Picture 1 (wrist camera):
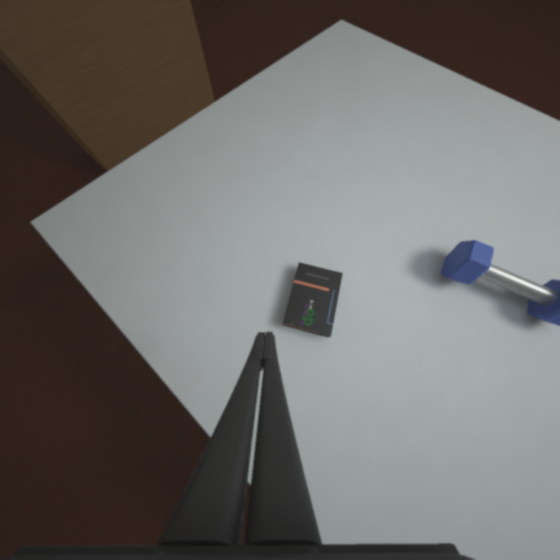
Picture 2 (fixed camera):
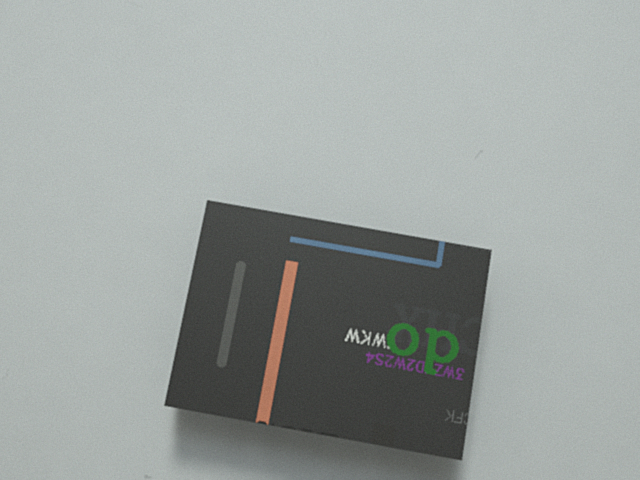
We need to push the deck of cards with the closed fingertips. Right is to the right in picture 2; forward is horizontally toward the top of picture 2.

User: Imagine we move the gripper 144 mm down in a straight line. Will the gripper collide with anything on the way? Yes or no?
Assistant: No
